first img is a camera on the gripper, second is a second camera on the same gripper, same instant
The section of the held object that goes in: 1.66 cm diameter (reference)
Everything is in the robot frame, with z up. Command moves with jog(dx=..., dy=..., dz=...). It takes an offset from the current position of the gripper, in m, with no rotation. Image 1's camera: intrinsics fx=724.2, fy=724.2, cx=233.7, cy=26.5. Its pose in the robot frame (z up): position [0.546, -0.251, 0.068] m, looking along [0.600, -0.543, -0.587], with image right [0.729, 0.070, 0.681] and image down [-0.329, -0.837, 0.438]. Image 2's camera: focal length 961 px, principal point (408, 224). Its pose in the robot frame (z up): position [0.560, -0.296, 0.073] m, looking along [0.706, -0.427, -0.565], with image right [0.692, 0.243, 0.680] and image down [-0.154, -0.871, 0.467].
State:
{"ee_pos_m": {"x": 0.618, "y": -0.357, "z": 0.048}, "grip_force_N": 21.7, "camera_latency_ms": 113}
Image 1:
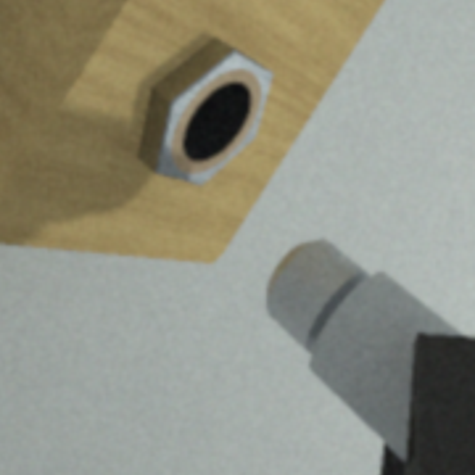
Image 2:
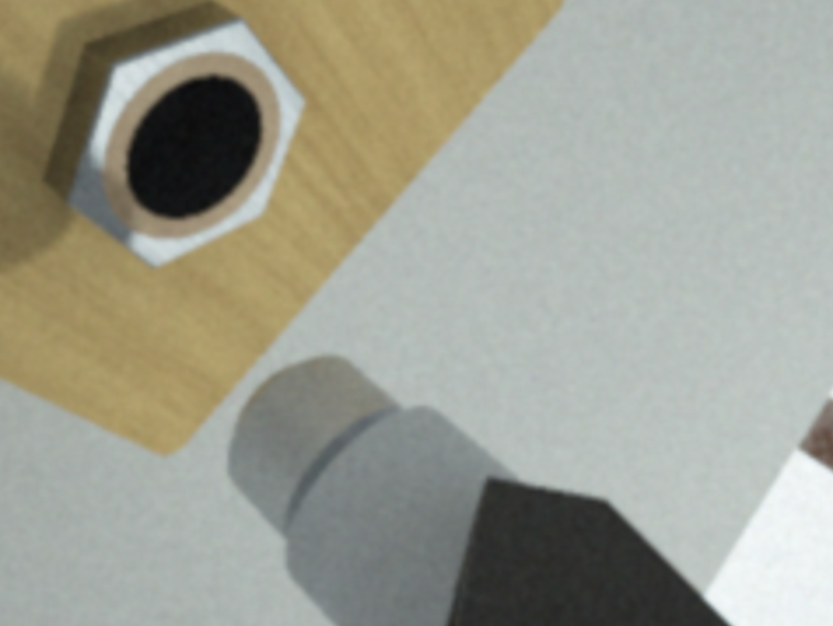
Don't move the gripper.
jog(dx=0.000, dy=0.000, dz=0.000)
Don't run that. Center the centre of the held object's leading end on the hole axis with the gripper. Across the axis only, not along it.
jog(dx=0.001, dy=0.019, dz=0.000)
